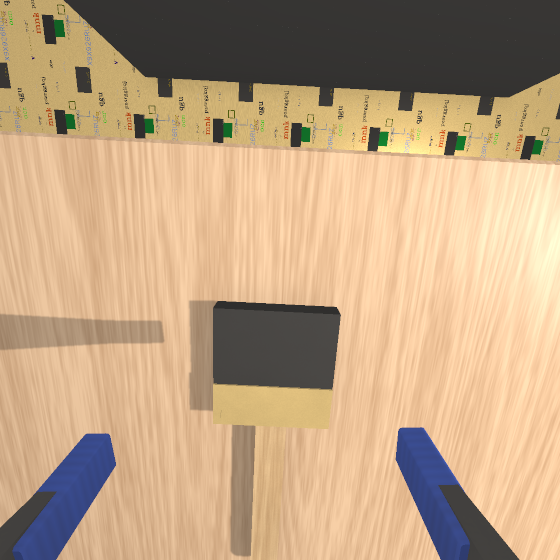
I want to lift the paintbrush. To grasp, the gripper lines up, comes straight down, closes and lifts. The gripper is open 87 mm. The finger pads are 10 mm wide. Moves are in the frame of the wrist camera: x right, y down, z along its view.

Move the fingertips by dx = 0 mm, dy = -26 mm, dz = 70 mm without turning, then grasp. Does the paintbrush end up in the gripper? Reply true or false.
true
